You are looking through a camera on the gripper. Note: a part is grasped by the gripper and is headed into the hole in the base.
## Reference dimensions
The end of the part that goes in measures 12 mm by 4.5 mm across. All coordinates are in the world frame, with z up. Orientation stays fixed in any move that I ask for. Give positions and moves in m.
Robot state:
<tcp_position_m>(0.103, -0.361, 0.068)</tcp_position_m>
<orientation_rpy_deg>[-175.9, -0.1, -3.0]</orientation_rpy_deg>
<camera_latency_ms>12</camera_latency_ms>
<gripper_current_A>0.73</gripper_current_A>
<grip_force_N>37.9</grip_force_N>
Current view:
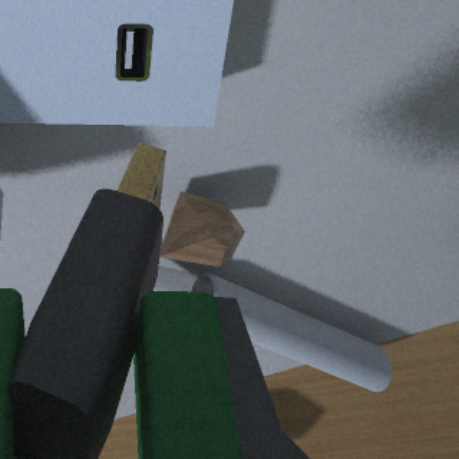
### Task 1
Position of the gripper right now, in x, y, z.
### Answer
(0.103, -0.361, 0.068)
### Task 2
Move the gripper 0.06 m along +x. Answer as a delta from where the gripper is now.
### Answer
(0.060, 0.000, 0.000)
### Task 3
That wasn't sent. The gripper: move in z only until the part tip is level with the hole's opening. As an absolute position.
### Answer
(0.103, -0.361, 0.037)
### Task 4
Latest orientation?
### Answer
[-175.9, -0.1, -3.0]
